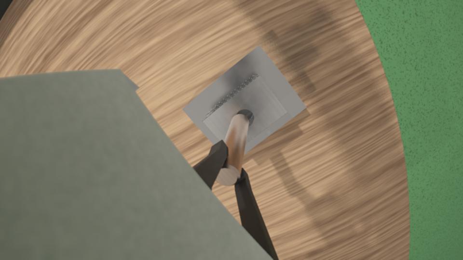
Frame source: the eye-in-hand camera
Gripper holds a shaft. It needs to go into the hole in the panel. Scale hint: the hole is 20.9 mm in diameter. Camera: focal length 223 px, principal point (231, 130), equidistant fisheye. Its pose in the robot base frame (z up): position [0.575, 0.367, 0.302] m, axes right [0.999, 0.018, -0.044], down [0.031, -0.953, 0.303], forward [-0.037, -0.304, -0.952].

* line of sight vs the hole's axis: 14.7 degrees
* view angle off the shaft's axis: 23.1 degrees

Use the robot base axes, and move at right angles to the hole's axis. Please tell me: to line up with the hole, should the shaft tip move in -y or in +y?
+y
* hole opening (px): (244, 118)
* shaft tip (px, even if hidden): (240, 121)
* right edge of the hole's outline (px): (254, 118)
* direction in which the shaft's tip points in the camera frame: [0.13, -0.41, 0.90]
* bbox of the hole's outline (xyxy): [235, 109, 254, 127]

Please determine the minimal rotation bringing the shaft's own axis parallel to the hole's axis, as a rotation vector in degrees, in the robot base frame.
[-7, 5, 0]
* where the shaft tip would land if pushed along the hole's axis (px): (240, 121)

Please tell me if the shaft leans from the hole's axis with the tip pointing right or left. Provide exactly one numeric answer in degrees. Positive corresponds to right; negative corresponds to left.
5.3

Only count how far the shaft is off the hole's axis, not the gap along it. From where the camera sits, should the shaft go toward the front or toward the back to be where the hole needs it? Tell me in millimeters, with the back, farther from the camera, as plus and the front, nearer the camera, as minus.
-3.4 mm

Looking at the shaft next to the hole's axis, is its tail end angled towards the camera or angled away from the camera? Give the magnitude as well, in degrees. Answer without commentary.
6.9 degrees away

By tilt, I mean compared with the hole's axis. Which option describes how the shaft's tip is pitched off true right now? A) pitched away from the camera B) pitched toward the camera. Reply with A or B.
B

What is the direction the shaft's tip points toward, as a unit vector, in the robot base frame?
[0.09, 0.12, -0.99]

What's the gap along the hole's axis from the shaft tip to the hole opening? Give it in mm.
Hard to tell from nearly end-on: probably 0 to 5 mm. A look from the side would settle it.
